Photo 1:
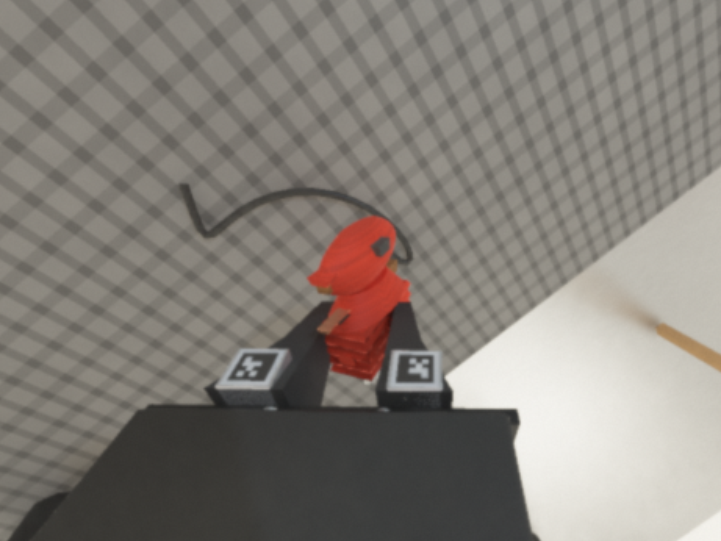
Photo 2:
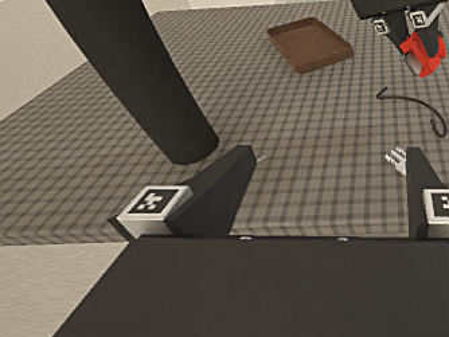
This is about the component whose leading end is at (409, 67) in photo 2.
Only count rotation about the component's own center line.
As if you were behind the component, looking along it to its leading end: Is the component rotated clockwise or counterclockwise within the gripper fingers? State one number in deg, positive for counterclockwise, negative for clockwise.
-19
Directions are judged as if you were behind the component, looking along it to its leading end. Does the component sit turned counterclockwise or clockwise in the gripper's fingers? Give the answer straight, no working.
clockwise
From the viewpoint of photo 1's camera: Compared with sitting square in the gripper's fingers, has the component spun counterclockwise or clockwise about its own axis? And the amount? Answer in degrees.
19° clockwise
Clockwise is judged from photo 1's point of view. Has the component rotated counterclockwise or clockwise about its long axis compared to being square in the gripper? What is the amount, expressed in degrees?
19° clockwise
